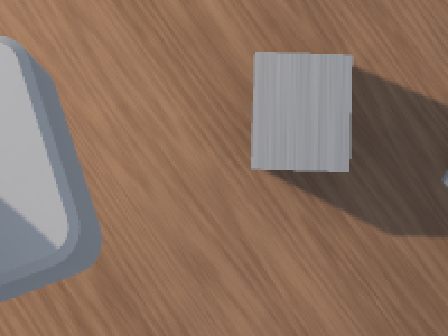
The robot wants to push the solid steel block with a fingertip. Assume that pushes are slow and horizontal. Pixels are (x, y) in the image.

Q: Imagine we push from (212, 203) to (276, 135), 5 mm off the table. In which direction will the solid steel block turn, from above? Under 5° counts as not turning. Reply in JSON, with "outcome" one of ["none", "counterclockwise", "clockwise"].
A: {"outcome": "none"}
